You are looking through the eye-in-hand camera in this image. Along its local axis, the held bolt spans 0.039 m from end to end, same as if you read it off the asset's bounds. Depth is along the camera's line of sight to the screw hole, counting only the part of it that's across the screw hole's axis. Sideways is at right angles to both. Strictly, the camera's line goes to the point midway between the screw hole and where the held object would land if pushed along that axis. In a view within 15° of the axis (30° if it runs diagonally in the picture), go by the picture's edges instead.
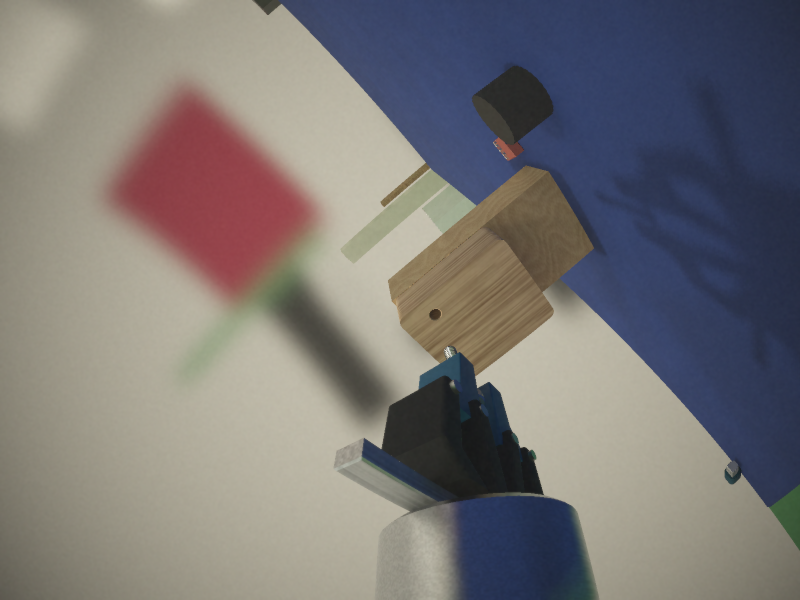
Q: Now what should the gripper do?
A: It's lined up and straight, so slide it straight in.
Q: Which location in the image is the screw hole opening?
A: (435, 314)
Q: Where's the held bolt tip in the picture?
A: (449, 350)
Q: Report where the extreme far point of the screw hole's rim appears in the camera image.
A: (437, 319)
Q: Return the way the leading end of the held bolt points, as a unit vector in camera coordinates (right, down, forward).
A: [-0.13, -0.40, 0.91]
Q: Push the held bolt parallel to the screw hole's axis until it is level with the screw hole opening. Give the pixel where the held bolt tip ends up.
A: (435, 314)
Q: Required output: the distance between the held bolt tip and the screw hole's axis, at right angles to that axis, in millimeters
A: 0.1 mm
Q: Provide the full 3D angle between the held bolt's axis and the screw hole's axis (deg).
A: 0 degrees
